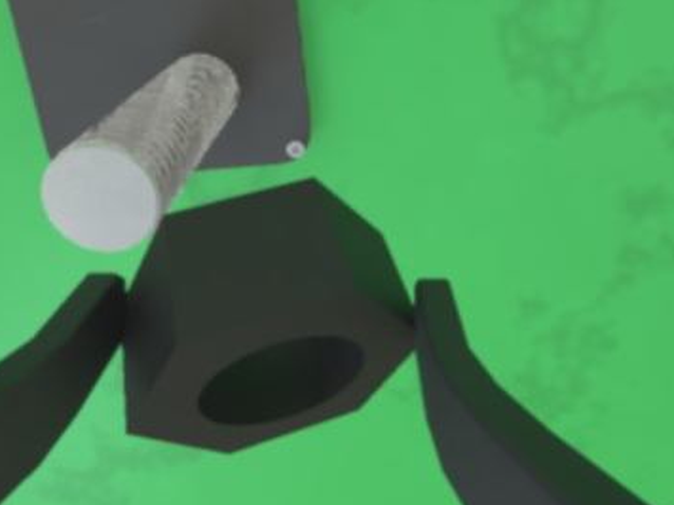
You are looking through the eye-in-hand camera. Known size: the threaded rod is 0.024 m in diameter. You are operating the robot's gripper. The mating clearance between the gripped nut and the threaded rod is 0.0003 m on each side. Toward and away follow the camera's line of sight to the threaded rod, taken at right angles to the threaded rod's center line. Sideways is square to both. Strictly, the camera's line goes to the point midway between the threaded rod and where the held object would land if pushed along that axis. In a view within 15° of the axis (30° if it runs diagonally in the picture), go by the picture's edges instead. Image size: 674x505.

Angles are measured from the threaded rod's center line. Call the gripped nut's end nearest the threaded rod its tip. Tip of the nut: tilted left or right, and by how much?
Left by 28°

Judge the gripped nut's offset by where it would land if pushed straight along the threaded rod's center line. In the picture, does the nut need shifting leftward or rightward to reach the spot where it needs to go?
It needs shifting leftward.

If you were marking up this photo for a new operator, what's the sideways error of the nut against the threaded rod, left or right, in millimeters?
Right, 29.8 mm

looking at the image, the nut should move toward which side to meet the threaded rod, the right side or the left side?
the left side

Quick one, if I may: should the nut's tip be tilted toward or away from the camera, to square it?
Away

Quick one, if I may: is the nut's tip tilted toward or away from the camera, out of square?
Toward
